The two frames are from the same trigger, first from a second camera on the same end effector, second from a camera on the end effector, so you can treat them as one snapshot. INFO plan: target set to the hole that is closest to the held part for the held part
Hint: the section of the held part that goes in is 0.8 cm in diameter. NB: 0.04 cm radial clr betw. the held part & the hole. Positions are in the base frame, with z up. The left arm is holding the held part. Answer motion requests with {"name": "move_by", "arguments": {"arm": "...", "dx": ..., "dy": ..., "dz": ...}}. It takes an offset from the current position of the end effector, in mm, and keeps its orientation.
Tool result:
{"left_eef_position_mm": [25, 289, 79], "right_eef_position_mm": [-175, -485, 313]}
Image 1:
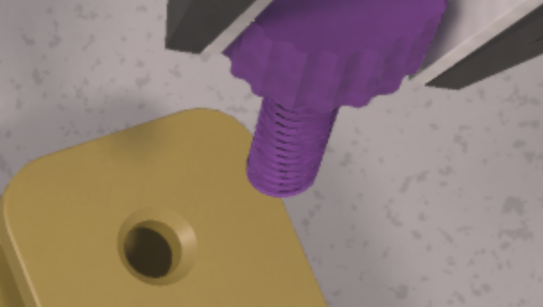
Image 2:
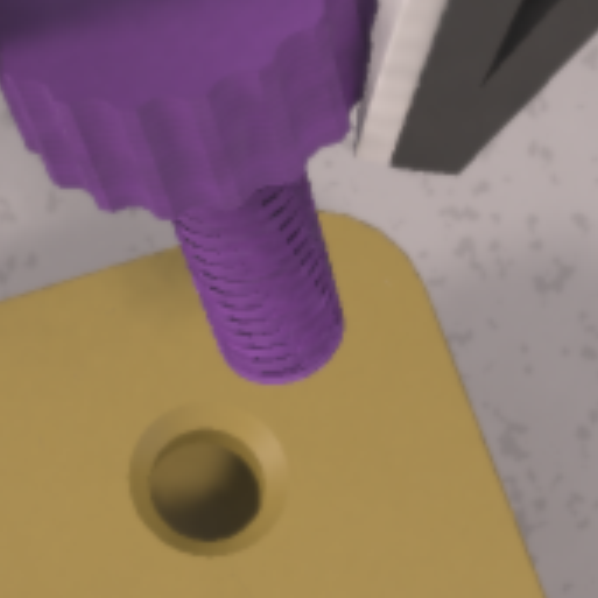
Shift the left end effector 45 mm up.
{"name": "move_by", "arguments": {"arm": "left", "dx": 0, "dy": 0, "dz": 45}}
